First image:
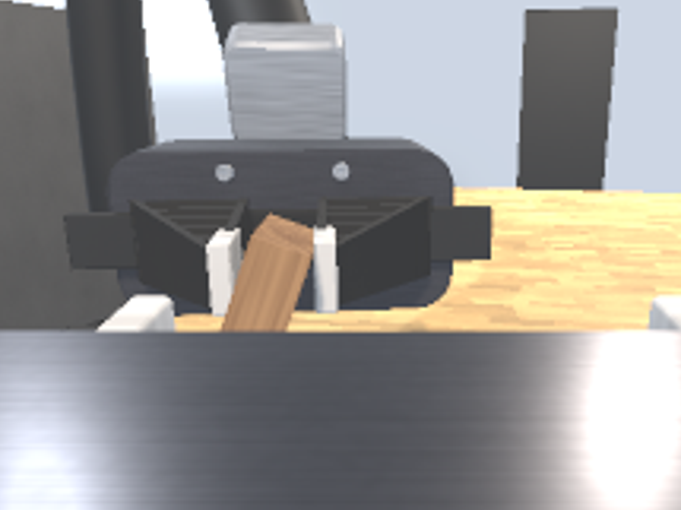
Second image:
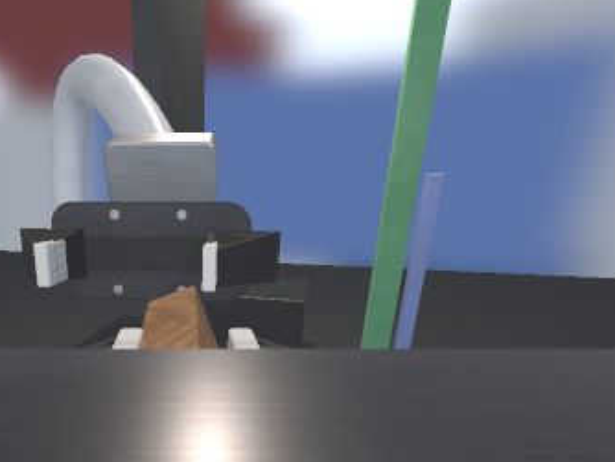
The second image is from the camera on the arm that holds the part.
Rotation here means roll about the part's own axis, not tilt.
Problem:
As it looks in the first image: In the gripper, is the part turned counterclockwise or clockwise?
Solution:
Clockwise
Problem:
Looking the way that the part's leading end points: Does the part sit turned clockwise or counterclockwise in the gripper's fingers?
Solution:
Counterclockwise
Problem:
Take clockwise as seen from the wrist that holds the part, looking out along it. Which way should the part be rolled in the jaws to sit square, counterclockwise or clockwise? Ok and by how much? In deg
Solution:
Clockwise, 20.9 degrees
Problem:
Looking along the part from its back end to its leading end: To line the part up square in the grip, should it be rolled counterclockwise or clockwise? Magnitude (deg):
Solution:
Clockwise, 20.9 degrees
